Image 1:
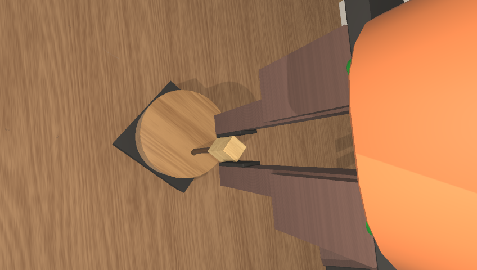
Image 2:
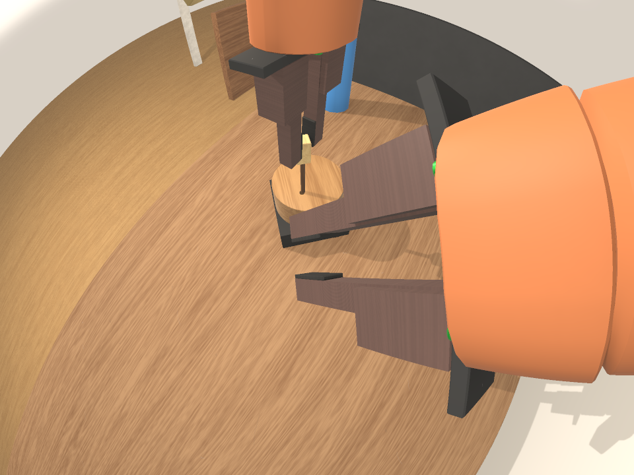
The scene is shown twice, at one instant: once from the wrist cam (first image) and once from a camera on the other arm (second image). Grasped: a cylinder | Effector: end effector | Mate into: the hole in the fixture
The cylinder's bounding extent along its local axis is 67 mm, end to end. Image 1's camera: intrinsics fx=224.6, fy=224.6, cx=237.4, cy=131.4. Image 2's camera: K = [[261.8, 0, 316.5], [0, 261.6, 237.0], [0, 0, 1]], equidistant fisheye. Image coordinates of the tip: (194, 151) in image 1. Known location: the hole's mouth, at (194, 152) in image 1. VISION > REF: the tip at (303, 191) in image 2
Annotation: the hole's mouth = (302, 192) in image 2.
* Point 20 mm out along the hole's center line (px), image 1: (202, 152)
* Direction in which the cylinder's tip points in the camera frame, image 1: [-0.52, 0.09, 0.85]
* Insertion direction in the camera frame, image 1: [-0.50, 0.09, 0.86]
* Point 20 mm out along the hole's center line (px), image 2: (301, 179)
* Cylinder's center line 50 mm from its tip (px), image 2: (302, 154)
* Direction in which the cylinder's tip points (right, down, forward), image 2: [-0.03, 0.45, 0.89]
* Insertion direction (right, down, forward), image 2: [-0.02, 0.46, 0.89]
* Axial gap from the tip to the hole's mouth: 1 mm
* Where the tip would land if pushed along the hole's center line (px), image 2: (303, 192)
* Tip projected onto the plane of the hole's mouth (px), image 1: (194, 151)
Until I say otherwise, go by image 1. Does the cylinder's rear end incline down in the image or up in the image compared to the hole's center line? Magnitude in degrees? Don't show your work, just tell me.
Up, 0.2 degrees
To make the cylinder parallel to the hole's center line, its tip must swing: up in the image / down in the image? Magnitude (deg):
Up, 0.2 degrees
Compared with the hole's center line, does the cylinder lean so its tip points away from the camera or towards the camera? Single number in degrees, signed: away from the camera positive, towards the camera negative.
-0.8
